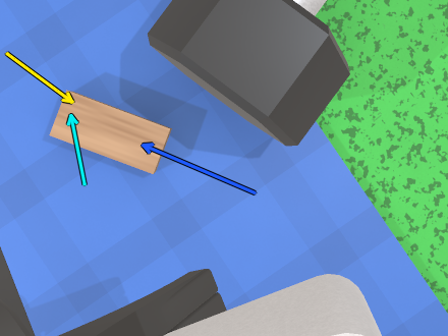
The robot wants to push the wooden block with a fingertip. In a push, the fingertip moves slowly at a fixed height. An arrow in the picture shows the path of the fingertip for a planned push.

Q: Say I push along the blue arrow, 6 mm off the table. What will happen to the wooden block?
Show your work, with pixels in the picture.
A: The push goes from (254, 192) to (143, 145).
In the picture, it goes mostly left.
The center of mass is at (112, 131).
The push's line passes through the center of mass.
Pushing left, through the center of mass, slides it with almost no turn.
Answer: It slides along with almost no turn.
